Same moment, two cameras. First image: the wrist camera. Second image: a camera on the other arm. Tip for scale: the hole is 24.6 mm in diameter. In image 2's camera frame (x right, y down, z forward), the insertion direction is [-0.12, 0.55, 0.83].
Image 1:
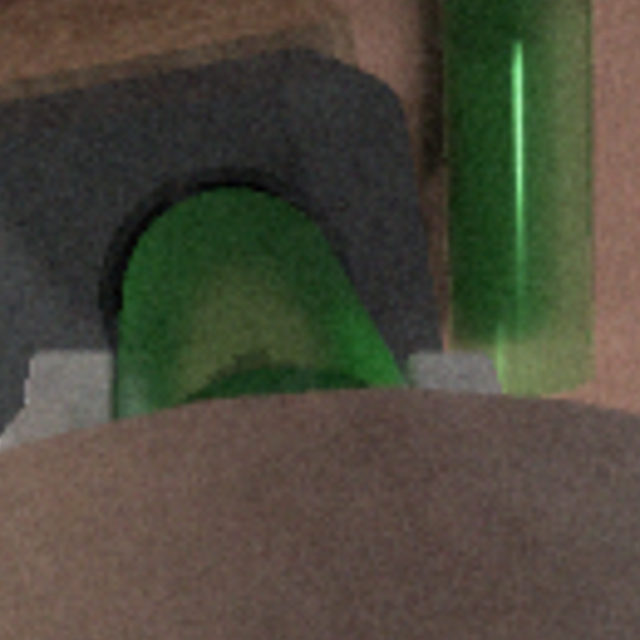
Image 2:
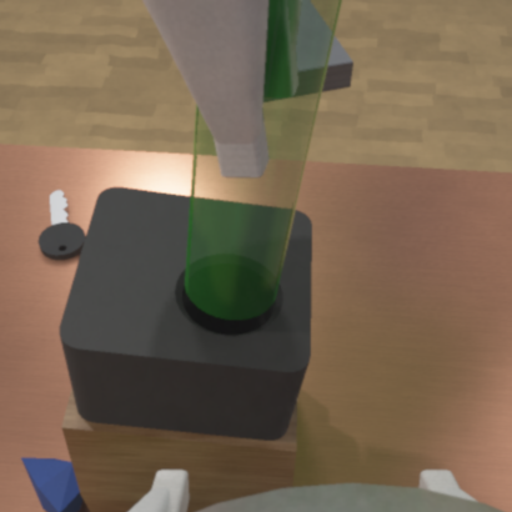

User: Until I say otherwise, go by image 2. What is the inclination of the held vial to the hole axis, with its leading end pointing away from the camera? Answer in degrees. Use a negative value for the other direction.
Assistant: -4
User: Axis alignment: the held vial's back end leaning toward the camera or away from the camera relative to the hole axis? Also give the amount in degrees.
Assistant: Away, 4°
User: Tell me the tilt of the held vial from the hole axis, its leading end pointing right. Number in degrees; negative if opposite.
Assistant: -1
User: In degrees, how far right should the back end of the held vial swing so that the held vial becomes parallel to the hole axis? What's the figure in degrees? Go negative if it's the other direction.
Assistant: -1
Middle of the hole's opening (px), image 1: (226,292)
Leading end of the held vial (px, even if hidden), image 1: (232,295)
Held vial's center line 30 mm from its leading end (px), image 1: (248,365)
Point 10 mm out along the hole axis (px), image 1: (238,313)
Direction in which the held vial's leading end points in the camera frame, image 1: [0.00, -0.10, 1.00]
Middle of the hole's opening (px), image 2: (229,293)
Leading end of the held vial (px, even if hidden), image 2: (230,288)
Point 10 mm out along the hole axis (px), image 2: (232,266)
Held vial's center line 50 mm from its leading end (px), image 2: (256,106)
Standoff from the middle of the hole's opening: 0.0024 m
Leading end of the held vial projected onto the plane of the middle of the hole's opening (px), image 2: (230,294)
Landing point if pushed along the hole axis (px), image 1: (229,290)
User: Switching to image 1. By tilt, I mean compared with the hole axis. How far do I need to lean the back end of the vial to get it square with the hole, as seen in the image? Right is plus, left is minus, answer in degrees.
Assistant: 4°
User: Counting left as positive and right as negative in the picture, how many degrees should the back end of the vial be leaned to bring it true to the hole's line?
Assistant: -4°
